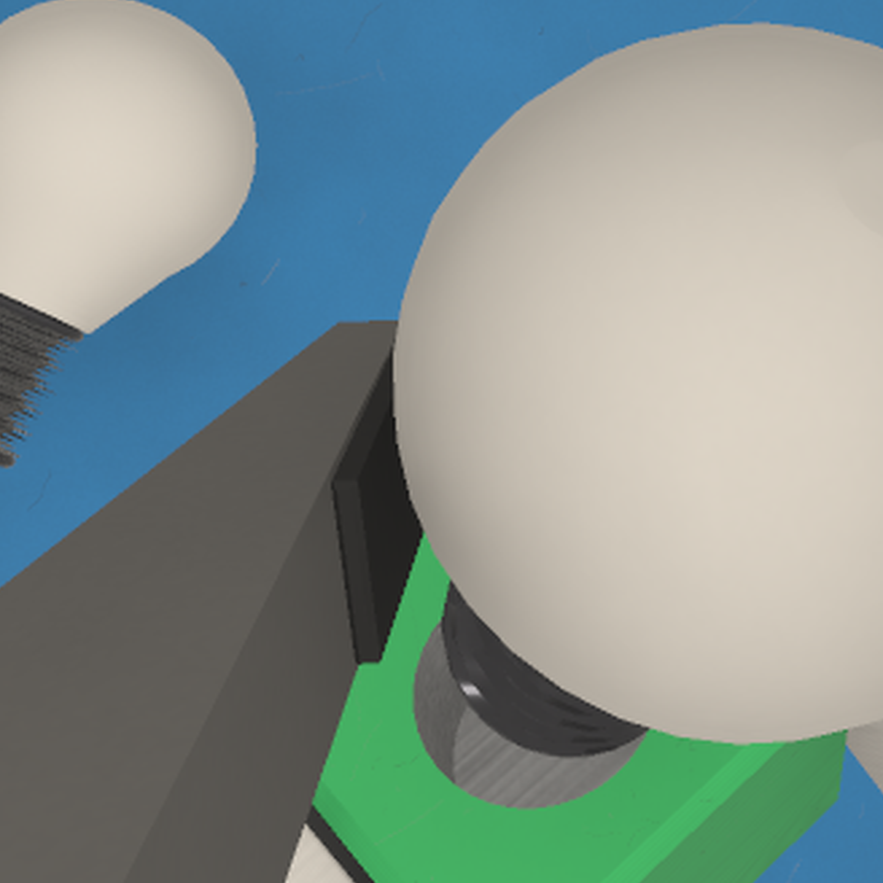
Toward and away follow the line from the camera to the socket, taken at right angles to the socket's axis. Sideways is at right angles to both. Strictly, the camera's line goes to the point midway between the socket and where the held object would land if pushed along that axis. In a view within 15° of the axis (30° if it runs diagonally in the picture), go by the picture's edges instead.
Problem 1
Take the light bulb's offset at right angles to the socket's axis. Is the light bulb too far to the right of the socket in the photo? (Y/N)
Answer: Y
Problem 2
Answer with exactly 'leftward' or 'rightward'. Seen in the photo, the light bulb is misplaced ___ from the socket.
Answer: rightward
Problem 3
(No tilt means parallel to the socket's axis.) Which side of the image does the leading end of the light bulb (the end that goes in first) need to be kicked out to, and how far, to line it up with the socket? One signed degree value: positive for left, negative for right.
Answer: -18.6°
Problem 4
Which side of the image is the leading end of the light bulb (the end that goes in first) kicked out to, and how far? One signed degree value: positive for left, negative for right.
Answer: 18.6°
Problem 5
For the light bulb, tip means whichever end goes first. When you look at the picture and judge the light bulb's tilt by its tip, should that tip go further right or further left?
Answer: The tip should go further right.
